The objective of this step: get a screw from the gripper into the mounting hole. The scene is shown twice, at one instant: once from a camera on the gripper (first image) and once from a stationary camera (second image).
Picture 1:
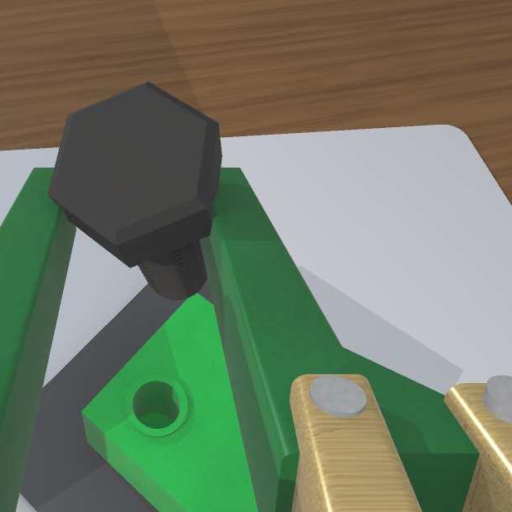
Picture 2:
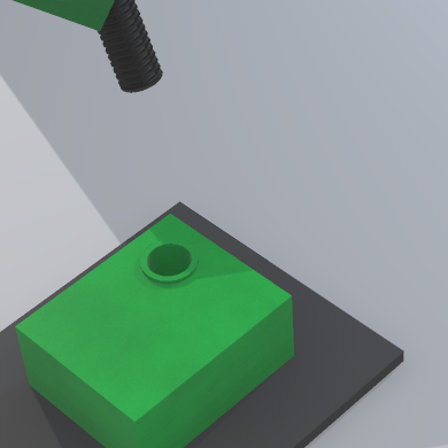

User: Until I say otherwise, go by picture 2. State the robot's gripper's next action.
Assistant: Swing the screw's back end 13 degrees to the right and 13 degrees nearer to the camera, pivoting on its lower end. Shift the screw 1.6 mm to the right and 2.4 mm further from the camera. Then slide it straight in.
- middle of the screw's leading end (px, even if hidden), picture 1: (177, 269)
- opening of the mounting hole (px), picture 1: (156, 404)
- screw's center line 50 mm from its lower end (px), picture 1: (141, 180)
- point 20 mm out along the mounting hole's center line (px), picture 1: (158, 382)
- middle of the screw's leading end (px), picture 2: (141, 81)
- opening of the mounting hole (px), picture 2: (169, 259)
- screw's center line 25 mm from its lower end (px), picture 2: (116, 17)
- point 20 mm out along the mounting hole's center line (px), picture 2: (164, 223)
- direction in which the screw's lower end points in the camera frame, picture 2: [0.31, 0.78, 0.54]
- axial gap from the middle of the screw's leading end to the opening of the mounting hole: 91.6 mm
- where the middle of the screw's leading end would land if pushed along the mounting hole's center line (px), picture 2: (165, 264)
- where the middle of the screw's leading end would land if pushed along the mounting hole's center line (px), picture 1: (164, 407)
